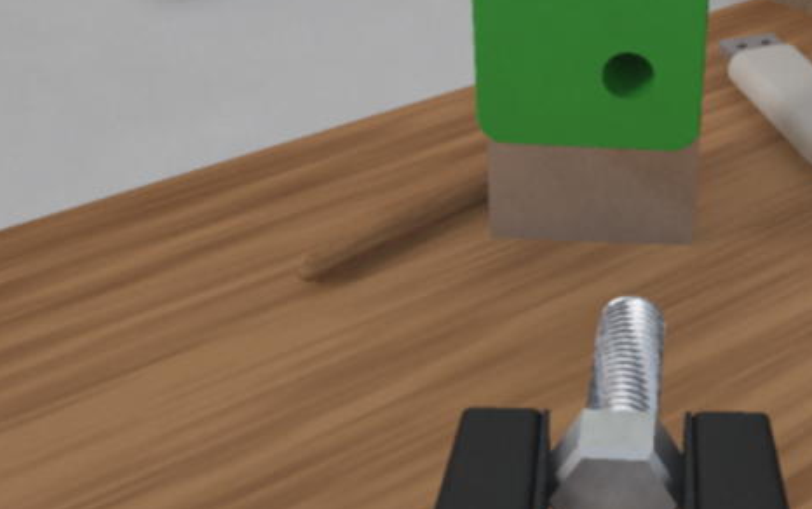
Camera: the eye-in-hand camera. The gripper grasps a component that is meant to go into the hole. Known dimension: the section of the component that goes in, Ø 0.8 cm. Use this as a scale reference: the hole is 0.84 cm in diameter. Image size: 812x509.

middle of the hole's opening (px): (628, 76)
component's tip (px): (632, 322)
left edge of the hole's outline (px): (601, 74)
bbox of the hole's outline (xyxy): [601, 52, 654, 99]
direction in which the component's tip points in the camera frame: [-0.03, -0.48, 0.87]
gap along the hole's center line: 64 mm
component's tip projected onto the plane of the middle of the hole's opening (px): (643, 64)
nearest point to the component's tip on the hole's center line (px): (612, 336)
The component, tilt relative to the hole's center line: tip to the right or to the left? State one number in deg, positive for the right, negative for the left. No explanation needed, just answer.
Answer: 2
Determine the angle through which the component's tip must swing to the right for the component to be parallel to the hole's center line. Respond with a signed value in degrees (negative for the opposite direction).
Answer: -2
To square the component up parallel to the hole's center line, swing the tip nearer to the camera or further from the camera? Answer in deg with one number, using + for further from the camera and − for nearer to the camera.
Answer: -6
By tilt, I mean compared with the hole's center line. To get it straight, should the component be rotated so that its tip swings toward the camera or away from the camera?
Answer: Toward the camera
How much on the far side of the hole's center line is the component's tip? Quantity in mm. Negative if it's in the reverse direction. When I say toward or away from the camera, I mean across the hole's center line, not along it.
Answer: -2
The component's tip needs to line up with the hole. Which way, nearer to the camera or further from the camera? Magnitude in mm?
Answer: 2 mm further
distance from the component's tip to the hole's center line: 3 mm
